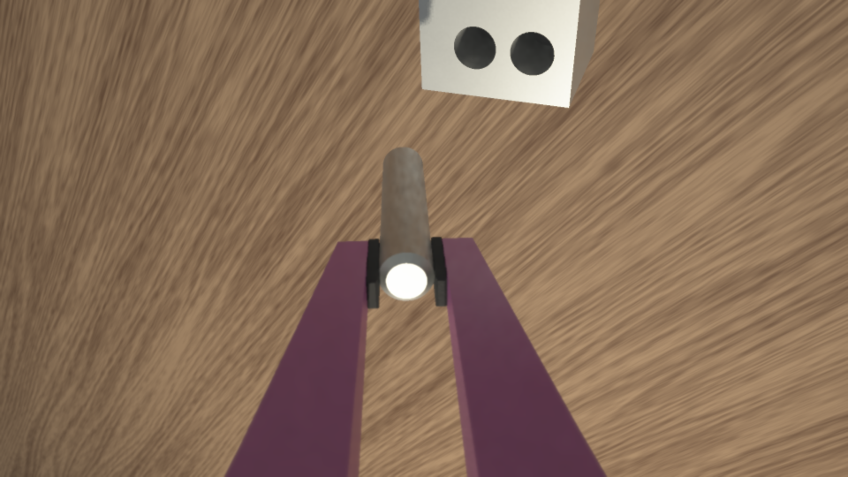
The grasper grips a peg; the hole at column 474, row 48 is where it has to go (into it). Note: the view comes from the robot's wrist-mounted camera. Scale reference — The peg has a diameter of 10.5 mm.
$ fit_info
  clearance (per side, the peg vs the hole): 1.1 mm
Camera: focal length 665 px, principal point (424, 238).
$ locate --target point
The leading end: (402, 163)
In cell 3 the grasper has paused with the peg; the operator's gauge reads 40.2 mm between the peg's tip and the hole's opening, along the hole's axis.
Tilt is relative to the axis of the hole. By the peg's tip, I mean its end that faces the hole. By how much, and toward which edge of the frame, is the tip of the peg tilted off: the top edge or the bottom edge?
10° toward the bottom edge
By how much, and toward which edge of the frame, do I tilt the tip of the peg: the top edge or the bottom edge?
10° toward the top edge
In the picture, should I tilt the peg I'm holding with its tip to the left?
No
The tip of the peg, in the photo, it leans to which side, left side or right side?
left
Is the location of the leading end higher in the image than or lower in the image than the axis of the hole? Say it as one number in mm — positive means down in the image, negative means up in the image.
17.6
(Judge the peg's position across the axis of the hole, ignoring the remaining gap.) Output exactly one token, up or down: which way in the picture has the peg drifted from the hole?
down
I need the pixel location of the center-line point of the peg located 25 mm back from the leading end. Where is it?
(404, 203)
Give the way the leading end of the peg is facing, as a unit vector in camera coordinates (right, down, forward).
[-0.04, -0.46, 0.89]
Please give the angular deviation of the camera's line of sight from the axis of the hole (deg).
27
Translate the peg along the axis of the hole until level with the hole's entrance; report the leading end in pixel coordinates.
(451, 100)
